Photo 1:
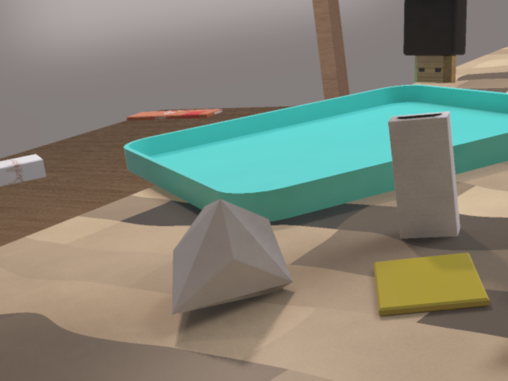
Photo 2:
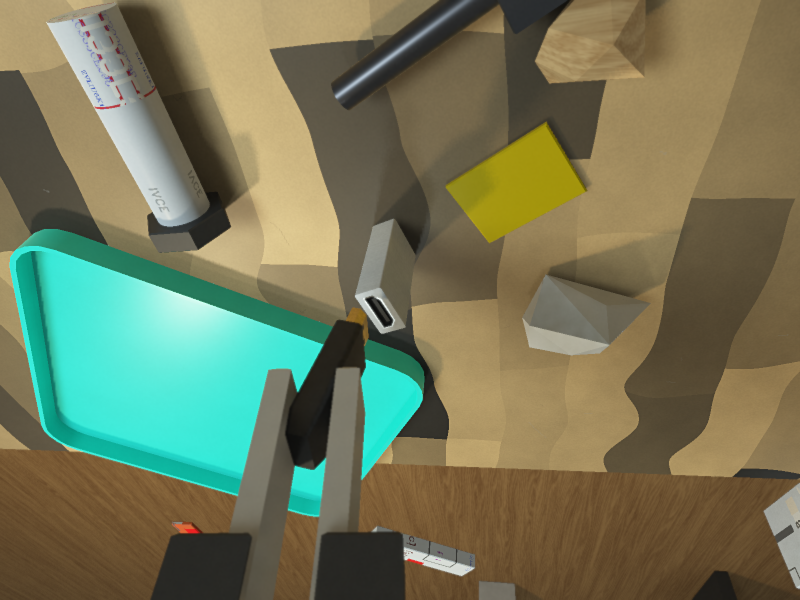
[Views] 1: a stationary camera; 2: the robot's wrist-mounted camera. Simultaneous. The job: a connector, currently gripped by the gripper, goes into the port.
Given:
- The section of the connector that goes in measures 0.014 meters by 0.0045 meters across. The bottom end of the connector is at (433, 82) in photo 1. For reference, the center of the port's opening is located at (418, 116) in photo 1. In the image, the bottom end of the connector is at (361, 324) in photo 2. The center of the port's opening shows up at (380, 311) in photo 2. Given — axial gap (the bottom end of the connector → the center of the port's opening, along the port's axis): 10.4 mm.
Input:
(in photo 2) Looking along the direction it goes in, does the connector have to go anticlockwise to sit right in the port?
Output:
Yes
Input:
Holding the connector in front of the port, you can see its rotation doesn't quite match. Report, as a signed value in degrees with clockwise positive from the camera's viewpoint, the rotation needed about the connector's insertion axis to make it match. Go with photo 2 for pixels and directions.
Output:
-25 degrees
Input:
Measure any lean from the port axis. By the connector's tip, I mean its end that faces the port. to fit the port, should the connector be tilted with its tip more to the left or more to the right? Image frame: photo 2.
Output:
left
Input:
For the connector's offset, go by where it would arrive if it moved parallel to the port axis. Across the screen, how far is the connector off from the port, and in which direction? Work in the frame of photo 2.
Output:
5.4 mm to the left
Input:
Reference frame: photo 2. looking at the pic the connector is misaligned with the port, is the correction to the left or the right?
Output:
to the right
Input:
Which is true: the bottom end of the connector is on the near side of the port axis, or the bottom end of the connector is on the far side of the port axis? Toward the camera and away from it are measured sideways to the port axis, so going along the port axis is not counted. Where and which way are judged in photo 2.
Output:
near side
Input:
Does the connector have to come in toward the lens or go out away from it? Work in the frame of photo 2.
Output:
out
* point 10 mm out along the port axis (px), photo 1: (415, 86)
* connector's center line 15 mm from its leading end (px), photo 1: (434, 36)
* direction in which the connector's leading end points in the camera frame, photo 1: [0.01, 0.99, 0.16]
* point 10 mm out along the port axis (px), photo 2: (376, 332)
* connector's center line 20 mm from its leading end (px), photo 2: (339, 369)
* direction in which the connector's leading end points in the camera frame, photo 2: [0.26, -0.64, 0.72]
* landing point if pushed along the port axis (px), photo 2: (366, 302)
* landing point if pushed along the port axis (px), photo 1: (436, 113)
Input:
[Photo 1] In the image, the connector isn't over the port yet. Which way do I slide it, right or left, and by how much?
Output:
Left, 5.7 mm
